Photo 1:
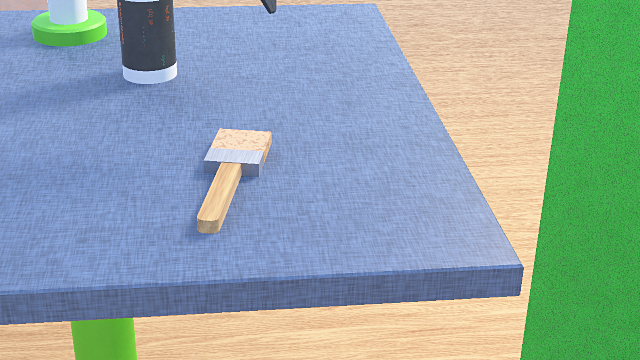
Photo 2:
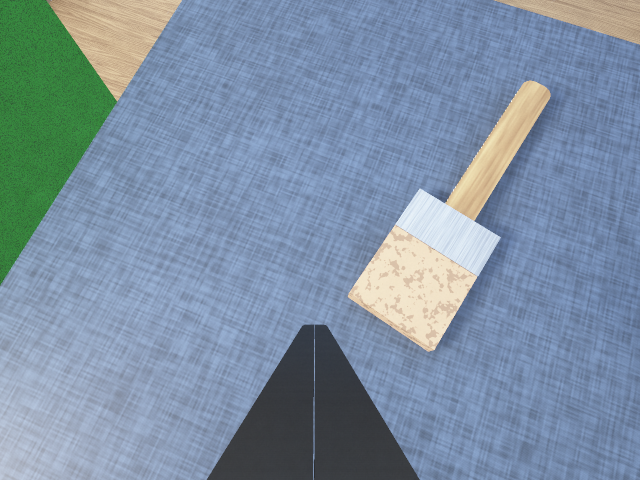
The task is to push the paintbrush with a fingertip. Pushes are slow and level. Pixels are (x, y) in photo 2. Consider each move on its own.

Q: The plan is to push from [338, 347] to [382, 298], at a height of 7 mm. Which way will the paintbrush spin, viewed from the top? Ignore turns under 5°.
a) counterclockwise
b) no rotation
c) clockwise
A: b

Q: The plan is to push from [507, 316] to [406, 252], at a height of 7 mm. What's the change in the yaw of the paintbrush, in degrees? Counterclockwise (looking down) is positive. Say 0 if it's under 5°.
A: -21

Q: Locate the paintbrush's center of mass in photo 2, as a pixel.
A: [453, 220]

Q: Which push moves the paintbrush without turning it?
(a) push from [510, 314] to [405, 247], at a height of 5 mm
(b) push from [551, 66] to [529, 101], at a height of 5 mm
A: (b)

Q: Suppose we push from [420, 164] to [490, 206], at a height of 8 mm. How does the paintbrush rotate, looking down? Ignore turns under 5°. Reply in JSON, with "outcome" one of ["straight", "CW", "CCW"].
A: {"outcome": "CW"}

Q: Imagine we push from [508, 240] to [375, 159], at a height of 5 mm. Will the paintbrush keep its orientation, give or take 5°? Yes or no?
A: No

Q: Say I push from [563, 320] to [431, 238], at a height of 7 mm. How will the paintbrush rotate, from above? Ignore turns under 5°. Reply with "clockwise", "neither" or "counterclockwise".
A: clockwise

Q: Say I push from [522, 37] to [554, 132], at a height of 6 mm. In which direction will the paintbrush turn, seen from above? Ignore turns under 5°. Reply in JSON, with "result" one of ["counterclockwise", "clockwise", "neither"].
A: {"result": "clockwise"}

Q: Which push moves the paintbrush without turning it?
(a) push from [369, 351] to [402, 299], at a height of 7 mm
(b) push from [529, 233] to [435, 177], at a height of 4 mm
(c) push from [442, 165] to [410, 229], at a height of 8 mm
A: (a)
